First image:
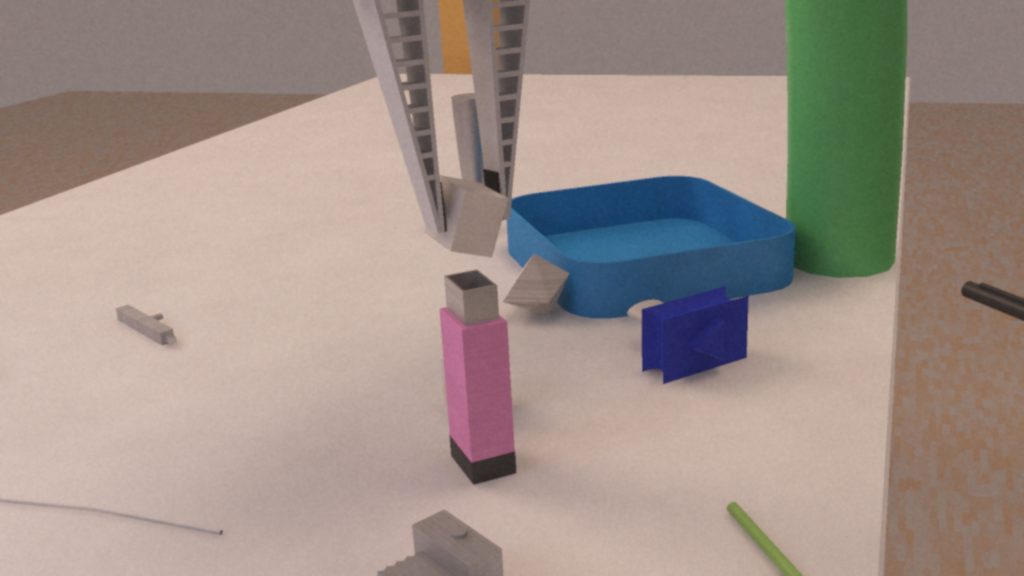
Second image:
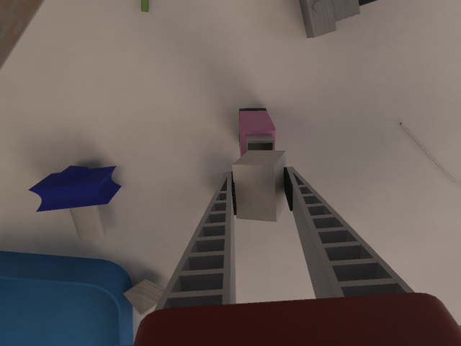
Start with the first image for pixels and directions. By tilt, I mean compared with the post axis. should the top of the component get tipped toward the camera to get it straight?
yes
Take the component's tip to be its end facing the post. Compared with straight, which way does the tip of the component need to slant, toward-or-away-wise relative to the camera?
Away from the camera
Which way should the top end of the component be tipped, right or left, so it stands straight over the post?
It should be tipped left.
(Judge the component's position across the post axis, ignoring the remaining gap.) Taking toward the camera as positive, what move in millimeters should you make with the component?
2.1 mm
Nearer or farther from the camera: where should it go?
nearer
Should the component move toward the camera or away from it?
toward
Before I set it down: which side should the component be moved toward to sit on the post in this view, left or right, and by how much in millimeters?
Right, 4.2 millimeters
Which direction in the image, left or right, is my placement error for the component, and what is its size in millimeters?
Left, 4.2 mm
